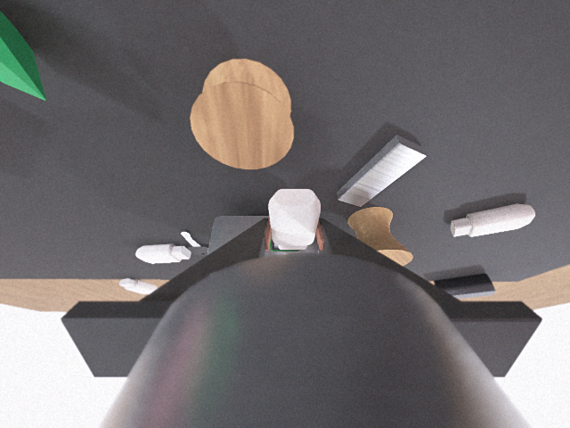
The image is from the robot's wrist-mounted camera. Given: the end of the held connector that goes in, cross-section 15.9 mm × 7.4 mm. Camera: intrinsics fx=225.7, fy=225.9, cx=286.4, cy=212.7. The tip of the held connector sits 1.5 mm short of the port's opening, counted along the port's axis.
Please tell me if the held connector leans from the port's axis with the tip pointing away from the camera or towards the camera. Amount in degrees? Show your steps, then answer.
If it were straight, the held connector would be seen about 25° from end-on
It's seen about 25° from end-on
Its tail end leans 25 - 25 = 0°
=> 0 deg

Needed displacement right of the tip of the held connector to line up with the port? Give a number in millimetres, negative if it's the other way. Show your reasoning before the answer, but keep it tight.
Tip at [292, 243], port at [285, 243]
Gap along the axis ≈ 1.5 mm
Pushed straight in, it lands at [292, 244]
Its miss has a component of 7.1 px right
Scale that way ≈ 1.78 px/mm
Offset = 7.1 / 1.78 = 4.0 mm
=> -4.0

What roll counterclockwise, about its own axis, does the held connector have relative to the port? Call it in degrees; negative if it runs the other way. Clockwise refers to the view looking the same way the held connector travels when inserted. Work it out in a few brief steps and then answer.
Across its tip, its midline runs from [278, 243] to [306, 243]
Matched to the port, that would run from [278, 243] to [306, 243]
So it's rolled about 0°
=> 0

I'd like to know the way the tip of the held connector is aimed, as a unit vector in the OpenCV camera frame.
[0.00, 0.55, 0.84]

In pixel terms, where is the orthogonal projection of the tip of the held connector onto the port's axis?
[285, 242]
